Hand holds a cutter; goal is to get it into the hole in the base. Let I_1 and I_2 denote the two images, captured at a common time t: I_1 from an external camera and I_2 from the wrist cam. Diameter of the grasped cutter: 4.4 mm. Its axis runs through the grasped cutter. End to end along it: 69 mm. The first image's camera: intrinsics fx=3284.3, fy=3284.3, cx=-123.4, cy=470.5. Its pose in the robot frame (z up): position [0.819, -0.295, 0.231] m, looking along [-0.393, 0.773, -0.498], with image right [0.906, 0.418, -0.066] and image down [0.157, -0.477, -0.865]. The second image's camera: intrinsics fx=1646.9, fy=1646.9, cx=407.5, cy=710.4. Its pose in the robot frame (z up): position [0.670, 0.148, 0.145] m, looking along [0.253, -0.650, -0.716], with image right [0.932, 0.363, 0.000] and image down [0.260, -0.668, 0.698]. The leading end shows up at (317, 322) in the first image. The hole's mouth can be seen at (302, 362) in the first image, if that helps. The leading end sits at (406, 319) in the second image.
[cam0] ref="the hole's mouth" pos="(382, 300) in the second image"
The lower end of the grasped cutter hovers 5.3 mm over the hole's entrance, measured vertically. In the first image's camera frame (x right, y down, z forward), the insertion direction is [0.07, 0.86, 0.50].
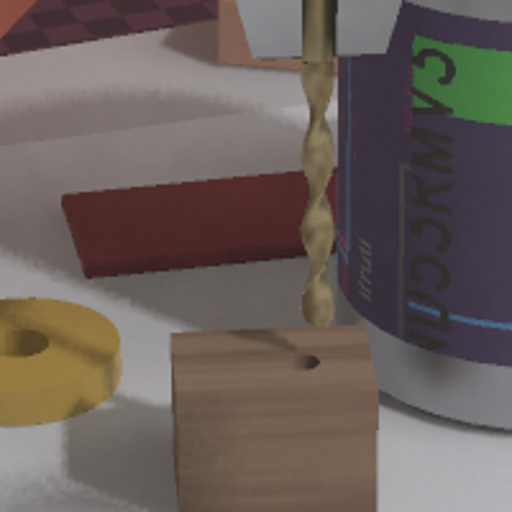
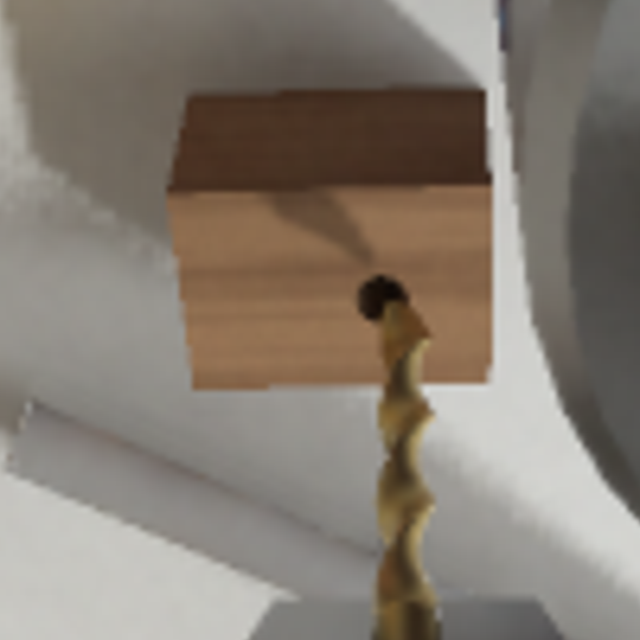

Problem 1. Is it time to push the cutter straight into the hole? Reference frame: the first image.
Not yet. Shift the cutter 2 mm left and 1 mm towards the camera. Then push it straight in.
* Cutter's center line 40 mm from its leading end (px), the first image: (317, 45)
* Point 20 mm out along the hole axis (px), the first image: (302, 228)
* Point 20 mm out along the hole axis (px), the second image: (379, 434)
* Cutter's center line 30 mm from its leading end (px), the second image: (406, 545)
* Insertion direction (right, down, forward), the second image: [0.00, -0.70, 0.72]
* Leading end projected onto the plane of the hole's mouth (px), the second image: (406, 286)
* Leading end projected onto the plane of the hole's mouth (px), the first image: (317, 357)

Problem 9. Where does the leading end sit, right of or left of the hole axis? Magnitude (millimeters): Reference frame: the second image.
Right, 2 mm
